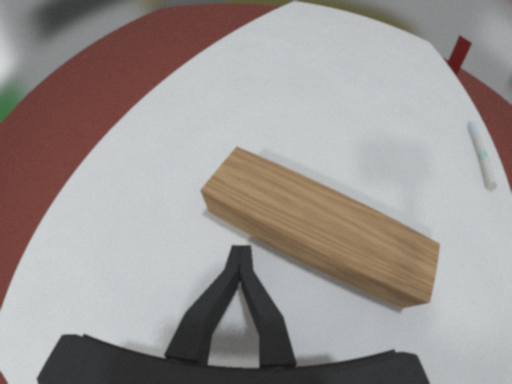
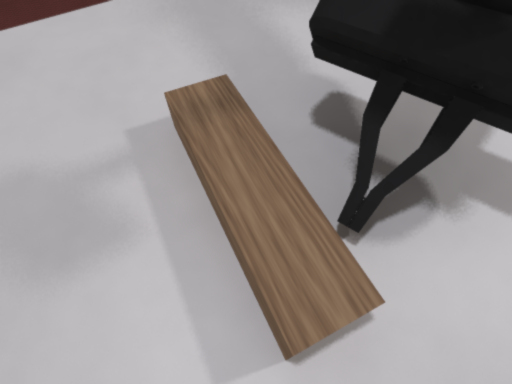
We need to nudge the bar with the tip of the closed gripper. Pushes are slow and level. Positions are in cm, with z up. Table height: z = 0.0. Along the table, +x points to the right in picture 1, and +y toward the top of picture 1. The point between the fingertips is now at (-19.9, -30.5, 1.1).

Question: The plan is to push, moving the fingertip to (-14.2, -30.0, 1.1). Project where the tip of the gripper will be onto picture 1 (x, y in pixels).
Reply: (327, 246)

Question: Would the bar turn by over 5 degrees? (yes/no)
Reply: no

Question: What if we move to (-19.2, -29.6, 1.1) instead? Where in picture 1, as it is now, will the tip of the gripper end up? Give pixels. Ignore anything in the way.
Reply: (253, 241)
